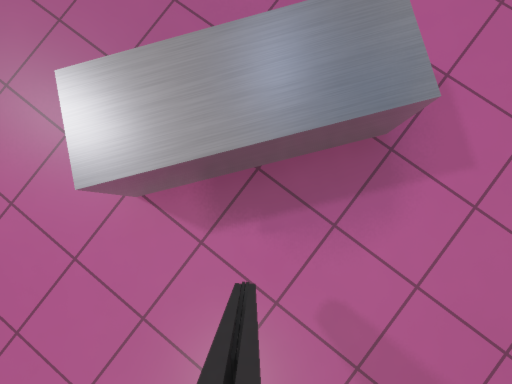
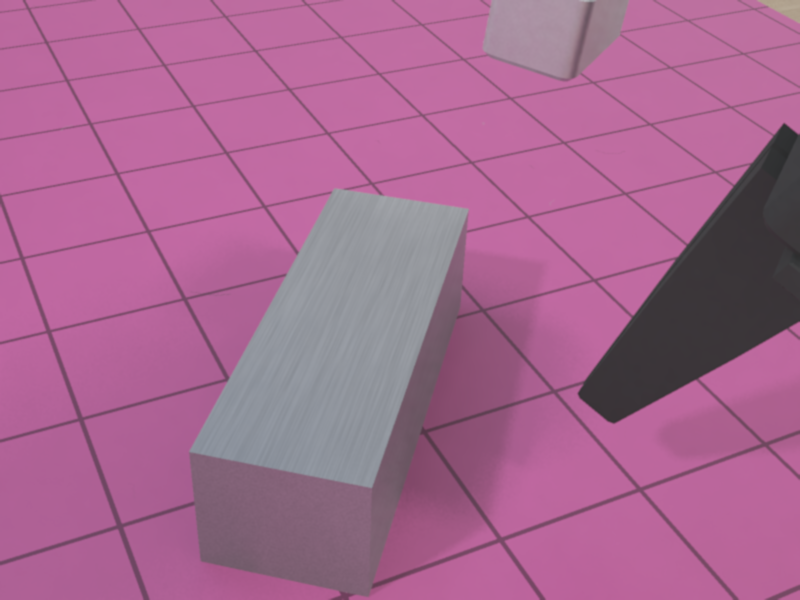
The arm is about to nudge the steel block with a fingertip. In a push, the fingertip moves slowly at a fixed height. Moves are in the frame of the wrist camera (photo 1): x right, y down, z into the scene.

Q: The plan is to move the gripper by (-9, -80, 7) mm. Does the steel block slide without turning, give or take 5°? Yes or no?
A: No

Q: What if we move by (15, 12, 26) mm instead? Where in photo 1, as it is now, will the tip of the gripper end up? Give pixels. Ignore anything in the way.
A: (278, 298)

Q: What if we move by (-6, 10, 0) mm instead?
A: (231, 320)
